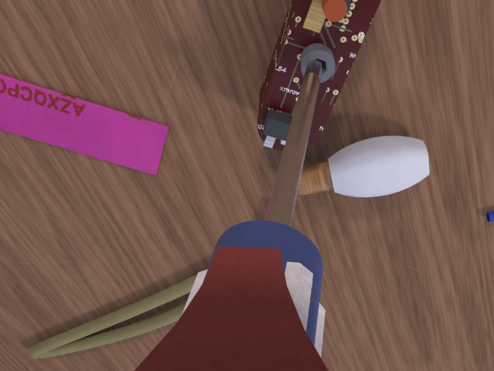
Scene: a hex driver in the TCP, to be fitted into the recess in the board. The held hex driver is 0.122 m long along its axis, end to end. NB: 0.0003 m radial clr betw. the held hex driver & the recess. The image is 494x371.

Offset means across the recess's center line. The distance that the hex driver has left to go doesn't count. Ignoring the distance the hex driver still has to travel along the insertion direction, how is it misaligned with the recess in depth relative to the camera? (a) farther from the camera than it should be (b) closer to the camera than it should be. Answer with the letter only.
b
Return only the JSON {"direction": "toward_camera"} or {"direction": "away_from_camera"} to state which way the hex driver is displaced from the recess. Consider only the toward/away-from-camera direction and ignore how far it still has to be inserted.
{"direction": "toward_camera"}
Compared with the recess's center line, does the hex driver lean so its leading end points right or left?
Right
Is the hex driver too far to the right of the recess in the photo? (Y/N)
N
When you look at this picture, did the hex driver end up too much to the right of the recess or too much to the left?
left
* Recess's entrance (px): (318, 67)
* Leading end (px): (314, 66)
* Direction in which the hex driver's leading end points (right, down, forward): [0.20, -0.58, 0.79]
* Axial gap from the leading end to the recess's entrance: 2.2 mm
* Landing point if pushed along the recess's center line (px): (314, 63)
